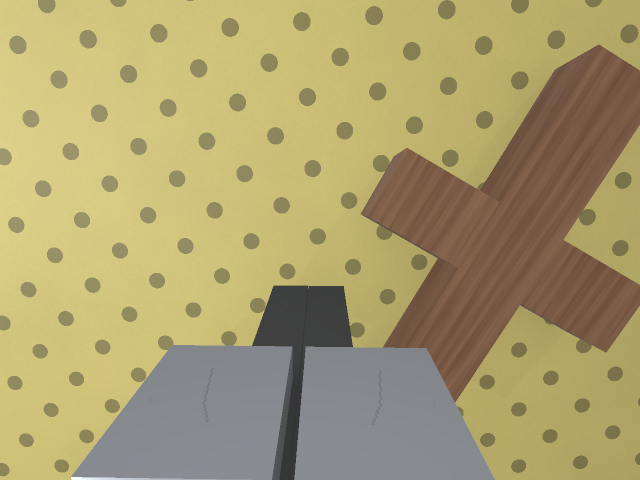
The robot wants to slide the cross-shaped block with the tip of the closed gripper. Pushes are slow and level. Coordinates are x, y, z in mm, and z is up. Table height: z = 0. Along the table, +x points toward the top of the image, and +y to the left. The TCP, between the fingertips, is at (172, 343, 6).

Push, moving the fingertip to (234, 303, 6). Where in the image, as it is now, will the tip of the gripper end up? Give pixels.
(460, 97)

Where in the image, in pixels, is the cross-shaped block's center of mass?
(495, 249)

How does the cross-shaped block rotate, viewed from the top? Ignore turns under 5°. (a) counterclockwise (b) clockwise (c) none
b
